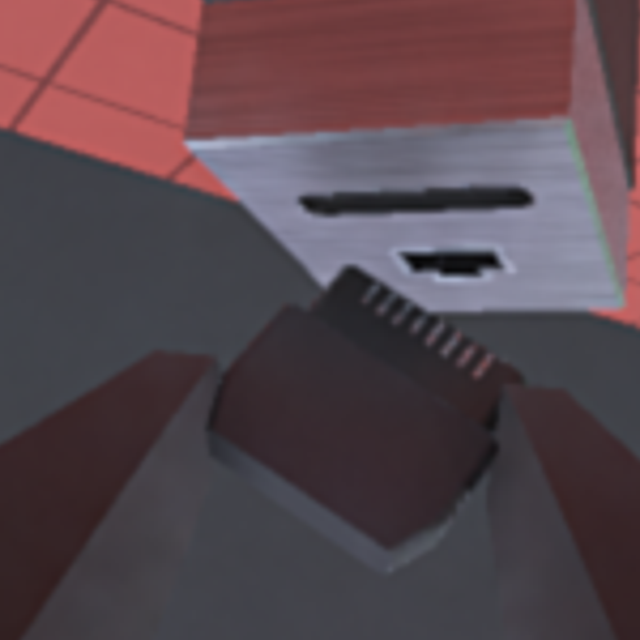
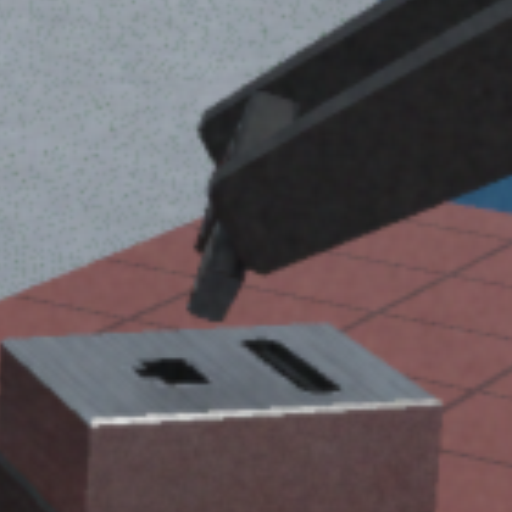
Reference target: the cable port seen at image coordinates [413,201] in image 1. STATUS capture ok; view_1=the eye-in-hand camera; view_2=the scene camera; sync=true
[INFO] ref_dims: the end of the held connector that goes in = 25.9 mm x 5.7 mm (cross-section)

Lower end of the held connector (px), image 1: (433, 328)
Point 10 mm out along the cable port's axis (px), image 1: (406, 287)
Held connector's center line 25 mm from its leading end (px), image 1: (309, 484)
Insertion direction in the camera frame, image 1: [0.09, -0.97, 0.22]
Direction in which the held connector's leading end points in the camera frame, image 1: [0.55, -0.71, 0.43]
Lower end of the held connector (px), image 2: (213, 297)
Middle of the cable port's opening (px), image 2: (289, 365)
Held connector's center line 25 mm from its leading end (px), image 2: (260, 137)
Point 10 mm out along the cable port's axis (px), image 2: (294, 298)
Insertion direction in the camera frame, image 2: [-0.06, 0.99, 0.10]
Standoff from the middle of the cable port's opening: 11 mm
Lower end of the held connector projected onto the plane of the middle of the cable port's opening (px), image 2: (209, 369)
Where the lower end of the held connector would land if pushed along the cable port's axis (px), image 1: (440, 244)
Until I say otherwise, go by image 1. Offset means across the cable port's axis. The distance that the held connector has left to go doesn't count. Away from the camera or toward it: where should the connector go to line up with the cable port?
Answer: Toward it
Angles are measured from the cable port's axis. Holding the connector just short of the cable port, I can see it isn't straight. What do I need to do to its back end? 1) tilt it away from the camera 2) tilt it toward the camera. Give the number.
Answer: 1
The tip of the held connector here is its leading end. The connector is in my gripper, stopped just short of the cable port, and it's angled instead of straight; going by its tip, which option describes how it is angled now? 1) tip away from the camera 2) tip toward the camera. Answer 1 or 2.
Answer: 1
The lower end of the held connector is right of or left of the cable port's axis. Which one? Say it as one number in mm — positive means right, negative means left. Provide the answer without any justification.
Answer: 3
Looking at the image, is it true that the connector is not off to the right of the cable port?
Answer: No
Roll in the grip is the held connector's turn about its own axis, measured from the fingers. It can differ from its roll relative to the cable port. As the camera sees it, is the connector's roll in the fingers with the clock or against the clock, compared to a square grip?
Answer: with the clock
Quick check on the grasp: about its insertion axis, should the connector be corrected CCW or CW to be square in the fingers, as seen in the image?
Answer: CCW
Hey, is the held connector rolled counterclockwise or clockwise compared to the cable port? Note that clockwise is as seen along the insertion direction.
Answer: Clockwise
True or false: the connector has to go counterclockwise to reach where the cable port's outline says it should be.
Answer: True.
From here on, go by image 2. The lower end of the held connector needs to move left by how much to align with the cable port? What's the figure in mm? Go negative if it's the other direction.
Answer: -12
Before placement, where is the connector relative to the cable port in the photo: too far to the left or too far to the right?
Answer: It's too far to the left.
